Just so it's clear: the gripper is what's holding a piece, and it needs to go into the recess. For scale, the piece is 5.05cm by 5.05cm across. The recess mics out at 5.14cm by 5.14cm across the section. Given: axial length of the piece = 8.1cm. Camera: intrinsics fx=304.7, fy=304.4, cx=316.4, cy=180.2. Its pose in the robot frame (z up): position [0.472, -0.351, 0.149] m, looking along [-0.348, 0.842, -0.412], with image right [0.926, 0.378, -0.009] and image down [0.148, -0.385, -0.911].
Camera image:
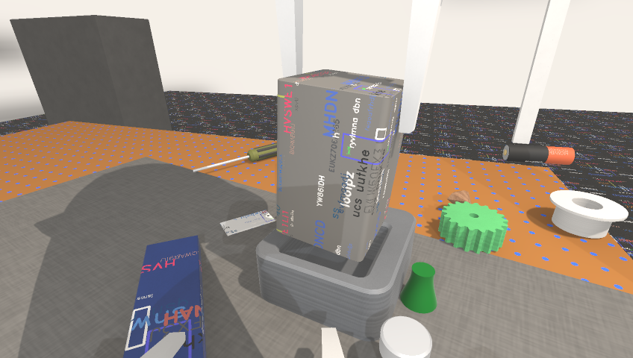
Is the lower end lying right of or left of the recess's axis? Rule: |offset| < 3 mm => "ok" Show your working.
Lower end at (334, 222), recess at (336, 236)
Gap along the axis ≈ 8.8 mm
Pushed straight in, it lands at (334, 234)
Its miss has a component of 2.3 px left
Scale that way ≈ 1.68 px/mm
Offset = 2.3 / 1.68 = 1.4 mm
So: ok

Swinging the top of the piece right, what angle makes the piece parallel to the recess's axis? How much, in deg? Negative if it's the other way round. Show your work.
Lower end at (334, 222)
50 mm back along its center line: (343, 142)
If it were straight, that would be at (335, 140)
The difference has a component of 7.8 px right
At about 1.94 px/mm, that's 7.8 / 1.94 = 4.0 mm
Its top leans asin(4.0 / 50) = 5° that way, so its lower end points left
So: -5

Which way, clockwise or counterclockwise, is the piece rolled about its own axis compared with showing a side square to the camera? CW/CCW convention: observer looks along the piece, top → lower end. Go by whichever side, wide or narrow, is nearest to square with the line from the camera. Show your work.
Across its lower end, its midline runs from (297, 209) to (375, 236)
Square to the camera, that would run from (292, 217) to (377, 227)
So it's rolled about 20° clockwise
So: clockwise

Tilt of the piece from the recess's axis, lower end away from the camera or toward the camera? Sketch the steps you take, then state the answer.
If it were straight, the piece would be seen about 58° from end-on
It's seen about 55° from end-on
Its top leans 58 - 55 = 3° toward the camera, so its lower end points away from the camera
So: away

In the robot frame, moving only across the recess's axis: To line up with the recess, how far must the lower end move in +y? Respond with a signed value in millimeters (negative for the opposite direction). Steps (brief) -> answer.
Move right ≈ 1.4 mm, along [0.95, 0.32, 0.00]
Move away from the camera ≈ -1.2 mm, along [-0.32, 0.95, 0.00]
y: 1.4 × 0.32 + -1.2 × 0.95 = -0.7 mm
So: -0.7

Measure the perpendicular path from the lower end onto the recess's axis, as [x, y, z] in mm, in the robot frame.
[1.7, -0.7, 0.0]

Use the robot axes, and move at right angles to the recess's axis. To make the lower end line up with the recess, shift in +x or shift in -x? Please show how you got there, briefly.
Move right ≈ 1.4 mm, along [0.95, 0.32, 0.00]
Move away from the camera ≈ -1.2 mm, along [-0.32, 0.95, 0.00]
x: 1.4 × 0.95 + -1.2 × -0.32 = 1.7 mm
So: +x

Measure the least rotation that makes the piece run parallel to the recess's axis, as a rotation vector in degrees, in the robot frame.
[-1, -5, 0]

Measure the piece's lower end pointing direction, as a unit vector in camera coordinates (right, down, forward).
[-0.07, 0.89, 0.46]

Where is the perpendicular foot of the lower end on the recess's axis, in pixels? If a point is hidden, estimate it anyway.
(336, 223)
